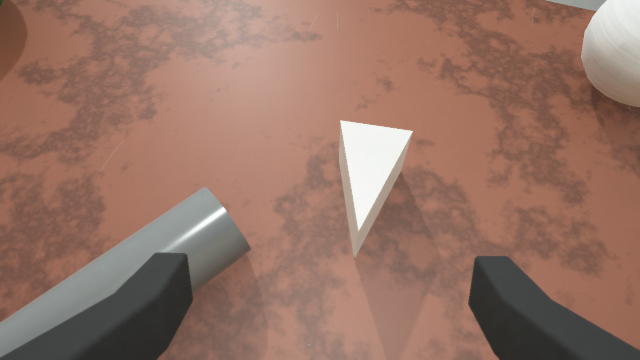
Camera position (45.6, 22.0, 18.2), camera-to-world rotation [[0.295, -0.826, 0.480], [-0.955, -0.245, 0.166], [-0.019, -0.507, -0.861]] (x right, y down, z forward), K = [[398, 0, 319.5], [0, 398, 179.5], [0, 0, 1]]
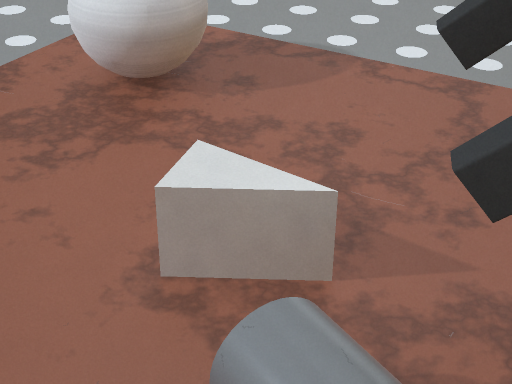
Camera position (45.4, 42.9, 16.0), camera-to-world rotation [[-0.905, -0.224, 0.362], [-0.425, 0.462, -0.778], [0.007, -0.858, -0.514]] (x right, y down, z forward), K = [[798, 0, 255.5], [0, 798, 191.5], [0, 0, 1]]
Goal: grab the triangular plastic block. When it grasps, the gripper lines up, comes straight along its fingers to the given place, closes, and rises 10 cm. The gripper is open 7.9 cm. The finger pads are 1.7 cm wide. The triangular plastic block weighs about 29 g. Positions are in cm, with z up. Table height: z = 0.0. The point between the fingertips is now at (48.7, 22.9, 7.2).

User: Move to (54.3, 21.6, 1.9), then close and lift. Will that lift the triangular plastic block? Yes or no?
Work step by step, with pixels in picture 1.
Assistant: Open fingertips: (304, 205) and (477, 207)
Their height above the table: 1.9 cm
Way in: clear.
The fingers overlap it by 2.4 cm from their tips.
Width at the pads: 1.3 cm
Once gripped, the pads press on it about 15° from head-on.
Weight: about 29 g
Center of mass: (367, 177)
The pads can hold that.
Answer: Yes

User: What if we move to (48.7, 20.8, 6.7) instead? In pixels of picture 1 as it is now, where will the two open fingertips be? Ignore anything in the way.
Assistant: (262, 304) and (544, 308)

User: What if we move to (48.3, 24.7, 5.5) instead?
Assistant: (149, 289) and (396, 292)

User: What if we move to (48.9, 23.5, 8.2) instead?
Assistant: (159, 252) and (460, 255)
